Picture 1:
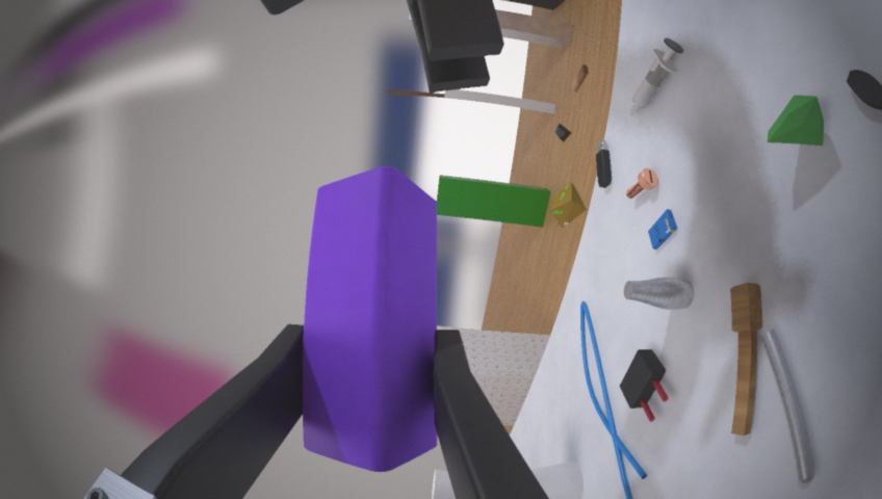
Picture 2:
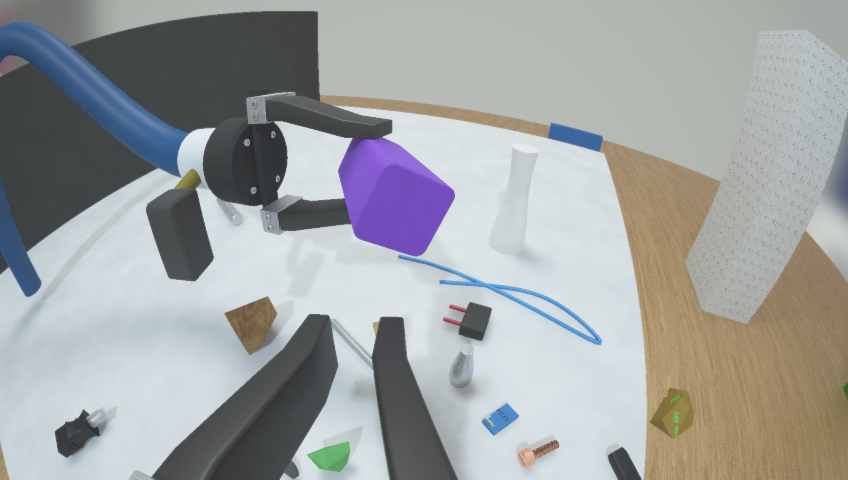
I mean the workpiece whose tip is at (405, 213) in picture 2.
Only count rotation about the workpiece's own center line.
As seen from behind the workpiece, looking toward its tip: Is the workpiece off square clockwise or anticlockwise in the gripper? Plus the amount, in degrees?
26 degrees anticlockwise
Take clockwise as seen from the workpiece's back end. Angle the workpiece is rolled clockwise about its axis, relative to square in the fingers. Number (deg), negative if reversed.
-26
